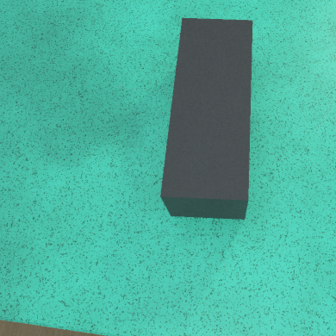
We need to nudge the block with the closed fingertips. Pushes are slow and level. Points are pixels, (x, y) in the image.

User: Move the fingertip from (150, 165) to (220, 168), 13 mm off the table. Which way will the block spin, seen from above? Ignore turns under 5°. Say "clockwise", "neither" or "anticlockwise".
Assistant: anticlockwise
